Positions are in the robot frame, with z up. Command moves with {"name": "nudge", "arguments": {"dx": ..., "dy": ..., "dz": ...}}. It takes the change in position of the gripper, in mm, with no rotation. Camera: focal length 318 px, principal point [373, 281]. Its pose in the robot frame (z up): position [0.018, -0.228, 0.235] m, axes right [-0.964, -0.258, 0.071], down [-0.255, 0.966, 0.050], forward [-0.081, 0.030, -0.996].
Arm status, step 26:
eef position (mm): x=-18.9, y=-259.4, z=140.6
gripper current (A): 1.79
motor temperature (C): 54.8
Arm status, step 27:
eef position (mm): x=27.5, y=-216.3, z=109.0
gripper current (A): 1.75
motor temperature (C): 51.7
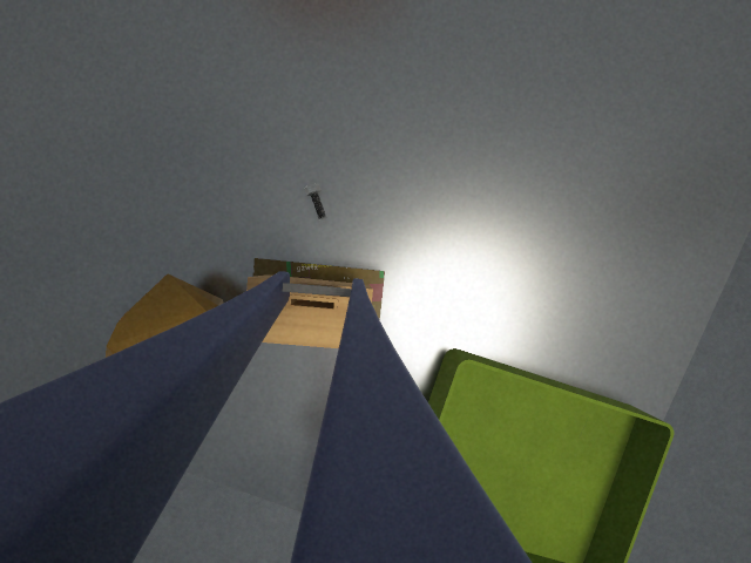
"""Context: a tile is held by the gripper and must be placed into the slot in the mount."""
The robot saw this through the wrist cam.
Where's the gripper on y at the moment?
-216.3

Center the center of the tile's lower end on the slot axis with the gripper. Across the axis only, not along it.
{"name": "nudge", "arguments": {"dx": 3.2, "dy": 9.7, "dz": 0.0}}

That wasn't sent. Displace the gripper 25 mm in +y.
{"name": "nudge", "arguments": {"dx": 0.0, "dy": 25.0, "dz": 0.0}}

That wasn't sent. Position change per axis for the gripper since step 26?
x=46.4, y=43.1, z=-31.6
